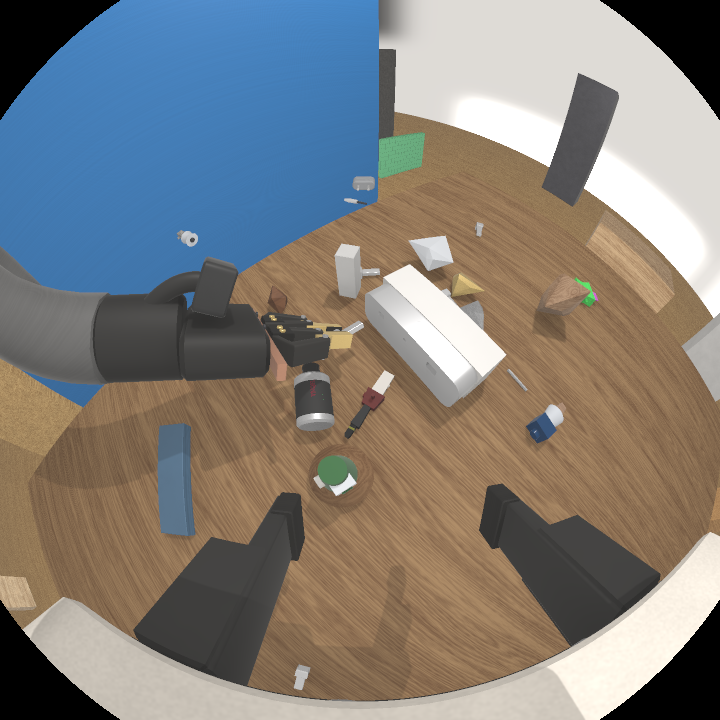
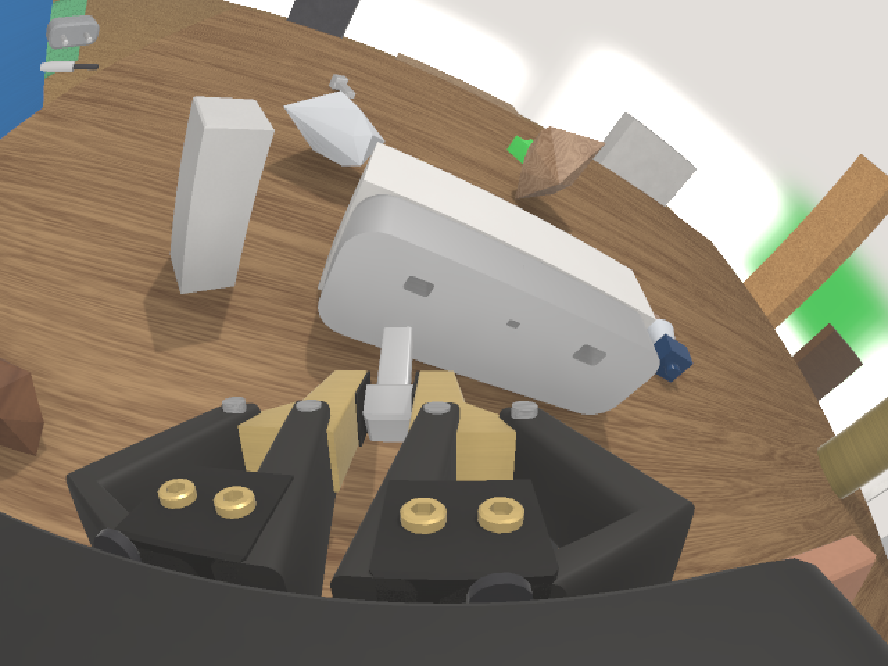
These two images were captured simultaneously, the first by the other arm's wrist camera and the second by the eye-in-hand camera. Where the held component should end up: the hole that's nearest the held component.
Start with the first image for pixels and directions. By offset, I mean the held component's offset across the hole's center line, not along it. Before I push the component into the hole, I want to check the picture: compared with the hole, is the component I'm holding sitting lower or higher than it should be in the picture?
higher
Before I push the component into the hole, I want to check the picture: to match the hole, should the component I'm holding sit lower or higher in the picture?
lower
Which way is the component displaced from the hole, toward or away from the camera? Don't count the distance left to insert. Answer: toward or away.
away
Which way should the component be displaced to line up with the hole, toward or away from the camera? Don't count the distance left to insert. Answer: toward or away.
toward
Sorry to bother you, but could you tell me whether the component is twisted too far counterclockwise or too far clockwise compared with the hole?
Counterclockwise
